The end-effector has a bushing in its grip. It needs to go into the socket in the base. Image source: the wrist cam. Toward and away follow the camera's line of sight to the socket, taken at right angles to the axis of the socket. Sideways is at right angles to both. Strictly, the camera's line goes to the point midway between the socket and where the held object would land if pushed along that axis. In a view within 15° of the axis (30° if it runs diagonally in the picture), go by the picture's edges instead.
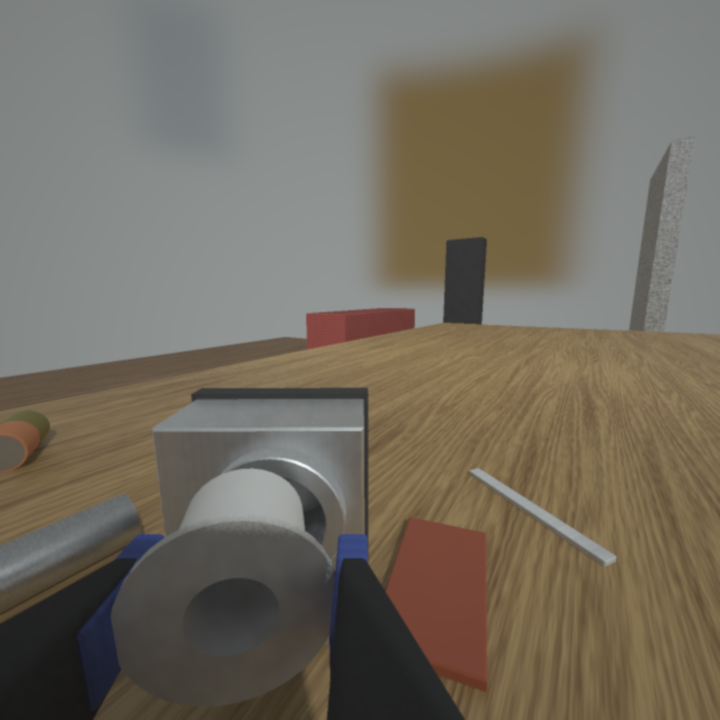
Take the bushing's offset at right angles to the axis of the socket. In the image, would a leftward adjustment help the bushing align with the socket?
No
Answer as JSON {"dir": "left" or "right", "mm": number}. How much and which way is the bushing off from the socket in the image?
{"dir": "left", "mm": 7}
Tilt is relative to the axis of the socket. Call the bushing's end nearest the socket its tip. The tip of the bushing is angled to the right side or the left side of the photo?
It is angled to the left side.
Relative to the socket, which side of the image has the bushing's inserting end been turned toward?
Left
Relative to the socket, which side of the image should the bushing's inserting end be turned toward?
Right
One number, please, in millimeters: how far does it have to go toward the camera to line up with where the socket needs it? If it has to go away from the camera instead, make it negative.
-3 mm
